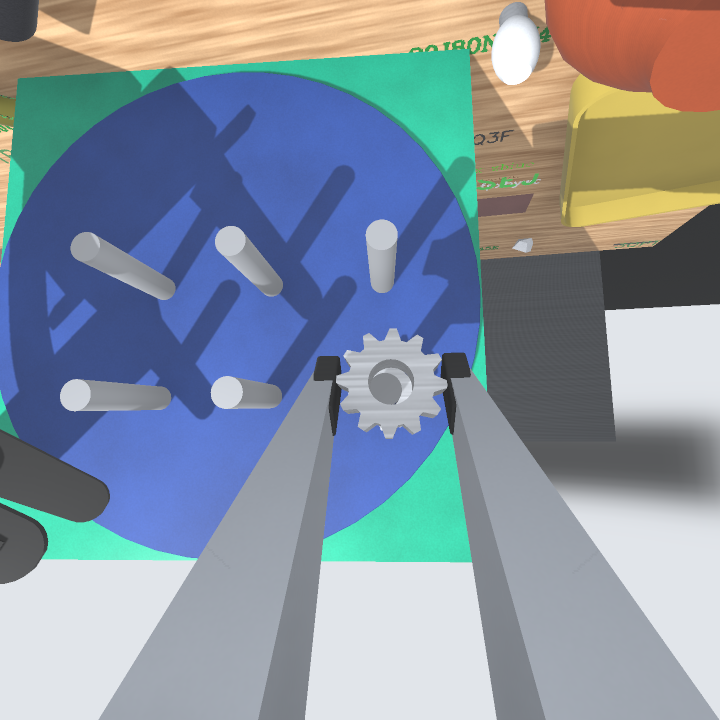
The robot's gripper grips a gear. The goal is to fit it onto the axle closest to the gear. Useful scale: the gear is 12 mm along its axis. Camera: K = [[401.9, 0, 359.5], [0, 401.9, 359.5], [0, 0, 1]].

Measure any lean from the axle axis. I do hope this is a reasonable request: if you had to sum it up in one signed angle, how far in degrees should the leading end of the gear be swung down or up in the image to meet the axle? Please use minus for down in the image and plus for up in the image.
+6°

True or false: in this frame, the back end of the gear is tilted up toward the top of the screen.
True

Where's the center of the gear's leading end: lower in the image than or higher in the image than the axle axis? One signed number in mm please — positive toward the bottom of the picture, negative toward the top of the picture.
-0.2

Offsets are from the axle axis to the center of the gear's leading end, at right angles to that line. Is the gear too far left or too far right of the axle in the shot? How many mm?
Right, 1.7 mm

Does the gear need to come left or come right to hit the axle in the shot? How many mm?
Left, 1.7 mm

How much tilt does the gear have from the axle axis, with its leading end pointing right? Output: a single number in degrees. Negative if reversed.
+1

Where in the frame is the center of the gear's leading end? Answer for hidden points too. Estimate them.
(391, 388)

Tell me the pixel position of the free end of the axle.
(385, 389)

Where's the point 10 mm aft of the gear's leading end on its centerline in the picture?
(391, 382)

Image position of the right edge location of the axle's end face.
(401, 389)

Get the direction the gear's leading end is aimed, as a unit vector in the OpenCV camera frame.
[0.08, 0.21, 0.97]

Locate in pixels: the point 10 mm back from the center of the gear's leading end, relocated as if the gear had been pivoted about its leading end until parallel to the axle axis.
(391, 386)

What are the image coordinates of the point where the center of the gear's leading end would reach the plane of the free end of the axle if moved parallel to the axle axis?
(390, 389)
